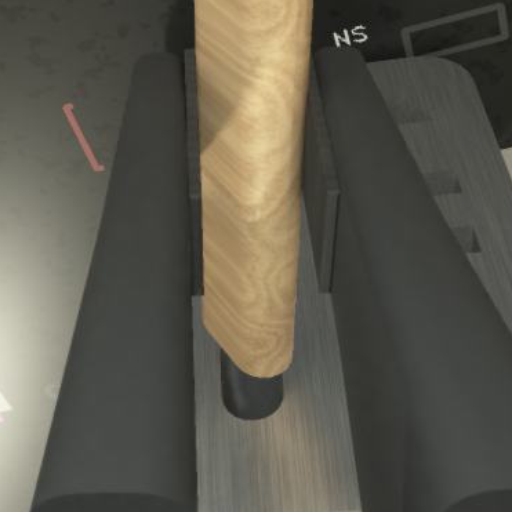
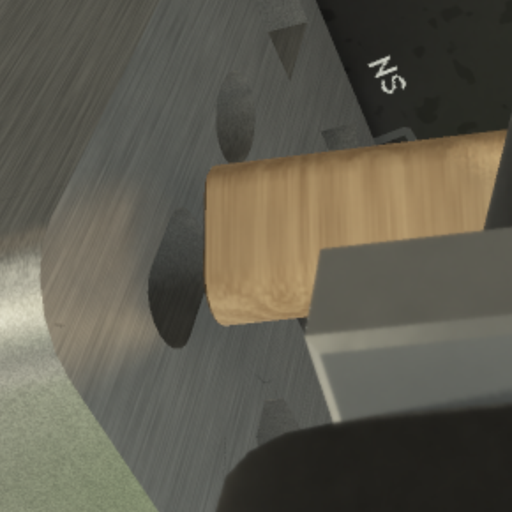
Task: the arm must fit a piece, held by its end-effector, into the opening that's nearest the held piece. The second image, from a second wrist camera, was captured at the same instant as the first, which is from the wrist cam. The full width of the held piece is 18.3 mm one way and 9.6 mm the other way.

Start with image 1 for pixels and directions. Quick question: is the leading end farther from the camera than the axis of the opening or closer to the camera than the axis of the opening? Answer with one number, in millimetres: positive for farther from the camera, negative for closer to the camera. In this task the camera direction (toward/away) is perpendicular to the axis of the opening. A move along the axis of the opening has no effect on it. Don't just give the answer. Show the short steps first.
Image 1: leading end at (246, 336), opening at (251, 371)
Image 2: leading end at (217, 244), opening at (180, 276)
Let g be the gap along the axis, d the offset away from image 1's camera, and s the offset to the right in image 1
s ≈ 0.3 mm
In image 1 it looks 5.5 mm out along the axis: 0.61 g + 0.8 d = 5.5
In image 2 it looks 4.6 mm out along the axis: 0.9 g + 0.32 d + 0.29 s = 4.6
Solving: g = 3.5 mm, d = 4.2 mm
Answer: 4.2
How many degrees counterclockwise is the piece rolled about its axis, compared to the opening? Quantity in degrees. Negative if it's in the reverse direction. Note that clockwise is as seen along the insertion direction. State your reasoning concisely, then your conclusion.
Across its leading end, its midline runs from (221, 349) to (270, 324)
Matched to the opening, that would run from (217, 337) to (275, 336)
So it's rolled about 32° counterclockwise
Answer: 32
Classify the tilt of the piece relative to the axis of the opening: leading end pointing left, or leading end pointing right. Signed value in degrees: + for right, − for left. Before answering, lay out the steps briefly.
Leading end at (246, 336)
50 mm back along its center line: (250, 87)
If it were straight, that would be at (201, 96)
The difference has a component of 49.7 px right
At about 7.59 px/mm, that's 49.7 / 7.59 = 6.5 mm
Its tail end leans asin(6.5 / 50) = 7° that way, so its leading end points left
Answer: -7
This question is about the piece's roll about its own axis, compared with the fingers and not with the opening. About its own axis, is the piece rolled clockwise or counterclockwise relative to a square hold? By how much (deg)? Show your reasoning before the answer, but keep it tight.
Across its leading end, its midline runs from (221, 349) to (270, 324)
Square in the fingers, that would run from (217, 337) to (275, 336)
So it's rolled about 31° counterclockwise
Answer: 31 degrees counterclockwise
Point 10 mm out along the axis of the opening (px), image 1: (243, 331)
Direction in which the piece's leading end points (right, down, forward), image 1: [0.06, 0.79, 0.61]
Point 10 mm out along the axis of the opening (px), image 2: (265, 258)
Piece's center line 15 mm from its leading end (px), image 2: (349, 229)
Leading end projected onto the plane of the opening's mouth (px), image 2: (188, 250)
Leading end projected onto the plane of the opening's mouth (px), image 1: (248, 350)
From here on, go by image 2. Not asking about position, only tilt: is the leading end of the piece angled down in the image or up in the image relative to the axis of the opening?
Up
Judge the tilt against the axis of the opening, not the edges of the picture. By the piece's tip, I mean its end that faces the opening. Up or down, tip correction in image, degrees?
Down 5°
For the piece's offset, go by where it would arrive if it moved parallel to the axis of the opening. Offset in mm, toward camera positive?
-3.3 mm
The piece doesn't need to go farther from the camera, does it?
No, it doesn't.
